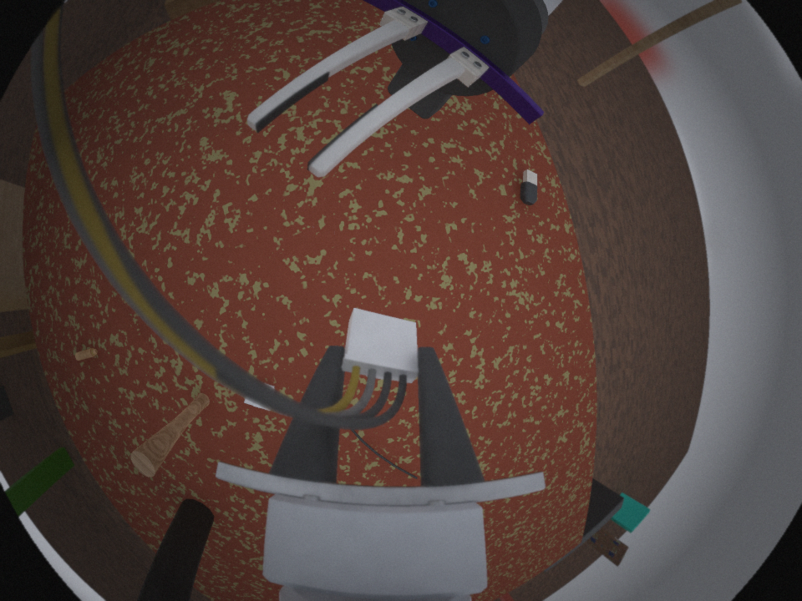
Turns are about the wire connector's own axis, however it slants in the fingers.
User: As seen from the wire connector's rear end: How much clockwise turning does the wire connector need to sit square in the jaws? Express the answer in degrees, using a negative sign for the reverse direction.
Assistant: -19.9

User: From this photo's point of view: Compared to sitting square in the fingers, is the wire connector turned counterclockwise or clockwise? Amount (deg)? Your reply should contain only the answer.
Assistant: 19.9° clockwise

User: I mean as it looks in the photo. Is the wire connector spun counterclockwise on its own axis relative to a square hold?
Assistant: no

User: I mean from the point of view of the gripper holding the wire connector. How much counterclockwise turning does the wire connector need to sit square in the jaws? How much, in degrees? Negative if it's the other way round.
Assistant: 19.9
